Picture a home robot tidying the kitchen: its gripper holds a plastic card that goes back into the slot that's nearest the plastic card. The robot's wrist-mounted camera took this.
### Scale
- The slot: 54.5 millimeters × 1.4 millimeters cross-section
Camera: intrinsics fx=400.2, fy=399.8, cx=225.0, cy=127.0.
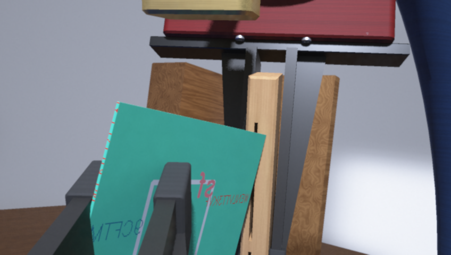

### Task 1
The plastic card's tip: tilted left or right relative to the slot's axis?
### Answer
Right

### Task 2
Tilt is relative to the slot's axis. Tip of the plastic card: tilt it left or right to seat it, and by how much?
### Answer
Left by 24.2°

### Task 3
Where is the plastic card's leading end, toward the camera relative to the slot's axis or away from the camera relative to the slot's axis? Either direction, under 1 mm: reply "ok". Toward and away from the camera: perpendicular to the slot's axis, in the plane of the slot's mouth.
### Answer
Away

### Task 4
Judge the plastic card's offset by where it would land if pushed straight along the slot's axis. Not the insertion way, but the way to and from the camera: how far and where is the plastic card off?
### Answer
3.8 mm too far from the camera

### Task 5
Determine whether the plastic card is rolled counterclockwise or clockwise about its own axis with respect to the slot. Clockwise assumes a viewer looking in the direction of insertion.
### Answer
Clockwise

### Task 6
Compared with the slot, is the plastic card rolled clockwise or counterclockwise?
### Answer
Clockwise

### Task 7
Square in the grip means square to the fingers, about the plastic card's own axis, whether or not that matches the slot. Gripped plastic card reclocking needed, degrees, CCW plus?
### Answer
+15.6°

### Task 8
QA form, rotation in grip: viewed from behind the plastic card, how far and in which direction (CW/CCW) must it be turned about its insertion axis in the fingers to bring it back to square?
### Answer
15.6° CCW

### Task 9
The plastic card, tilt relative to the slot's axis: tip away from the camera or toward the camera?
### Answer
Away

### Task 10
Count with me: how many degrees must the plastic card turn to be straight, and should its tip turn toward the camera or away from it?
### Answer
8.6 degrees, toward the camera.
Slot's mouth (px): (253, 183)
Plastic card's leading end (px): (249, 195)
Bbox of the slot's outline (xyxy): [248, 124, 257, 239]
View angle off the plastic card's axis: 27.0°
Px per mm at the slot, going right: 2.3
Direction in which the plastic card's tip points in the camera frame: [0.50, 0.11, 0.86]
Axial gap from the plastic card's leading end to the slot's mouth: 0.54 cm
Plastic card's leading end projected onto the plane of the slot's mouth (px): (251, 191)
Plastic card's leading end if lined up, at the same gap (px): (251, 187)
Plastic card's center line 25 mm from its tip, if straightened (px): (241, 218)
